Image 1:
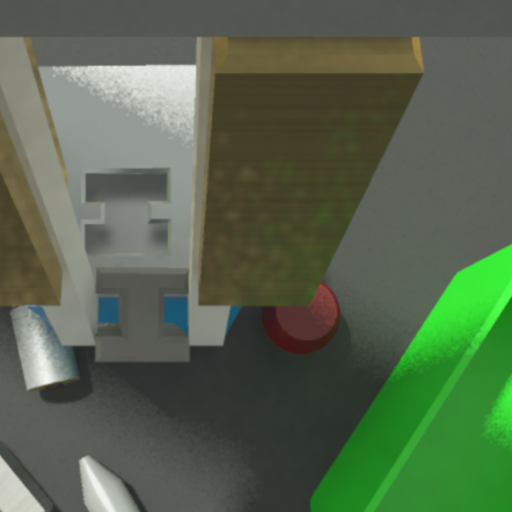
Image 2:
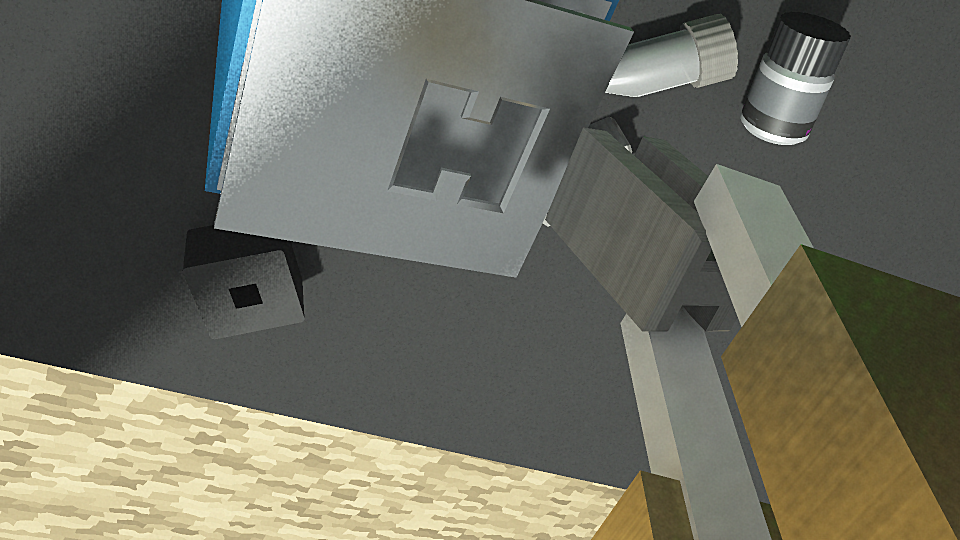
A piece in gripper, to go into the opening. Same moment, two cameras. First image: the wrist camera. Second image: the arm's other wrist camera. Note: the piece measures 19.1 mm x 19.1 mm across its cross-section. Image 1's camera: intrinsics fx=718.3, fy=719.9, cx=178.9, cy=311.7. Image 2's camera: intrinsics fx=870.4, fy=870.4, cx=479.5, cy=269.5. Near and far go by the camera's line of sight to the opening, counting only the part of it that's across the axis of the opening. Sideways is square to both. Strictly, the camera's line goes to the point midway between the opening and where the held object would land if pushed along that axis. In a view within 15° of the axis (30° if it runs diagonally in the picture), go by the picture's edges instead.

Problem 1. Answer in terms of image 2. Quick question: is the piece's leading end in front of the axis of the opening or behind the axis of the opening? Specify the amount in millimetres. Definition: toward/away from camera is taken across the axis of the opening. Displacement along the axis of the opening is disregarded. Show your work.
Image 2: tip at (601, 176), opening at (467, 150)
Image 1: tip at (135, 305), opening at (125, 211)
Let g be the gap along the axis, d the offset away from image 2's camera, and s the offset to the right in image 2
s ≈ 20.7 mm
In image 2 it looks 12.5 mm out along the axis: 0.55 g + 0.83 d - 0.1 s = 12.5
In image 1 it looks -3.6 mm across the axis (right is positive): -0.89 d + 0.46 s = -3.6
Solving: g = 4.2 mm, d = 14.7 mm
=> Behind, 14.7 mm
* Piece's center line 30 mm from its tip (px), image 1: (141, 313)
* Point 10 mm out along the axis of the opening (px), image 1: (122, 200)
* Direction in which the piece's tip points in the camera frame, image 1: [-0.10, -0.06, 0.99]
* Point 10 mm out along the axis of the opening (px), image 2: (477, 181)
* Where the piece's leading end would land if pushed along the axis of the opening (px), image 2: (595, 165)
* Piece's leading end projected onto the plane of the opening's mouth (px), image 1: (136, 307)
